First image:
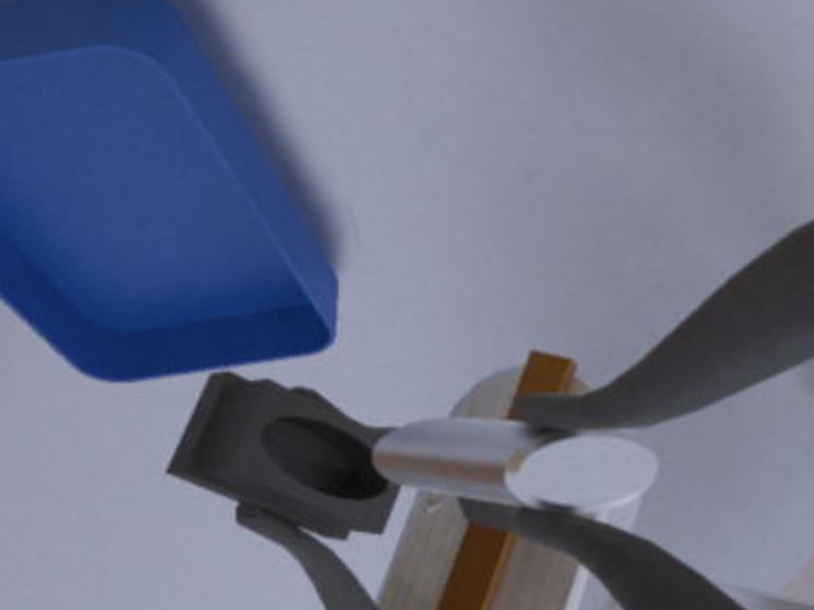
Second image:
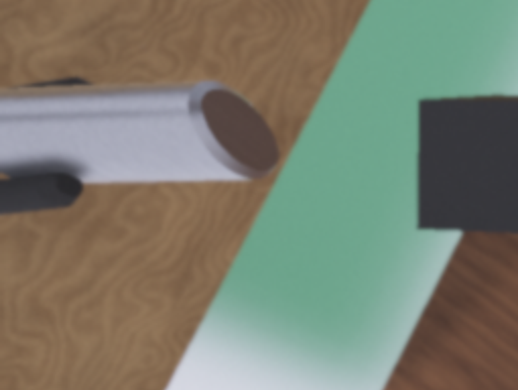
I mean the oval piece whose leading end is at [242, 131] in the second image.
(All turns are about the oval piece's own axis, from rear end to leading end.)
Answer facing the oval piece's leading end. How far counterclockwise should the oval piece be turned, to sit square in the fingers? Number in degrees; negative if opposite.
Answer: 0
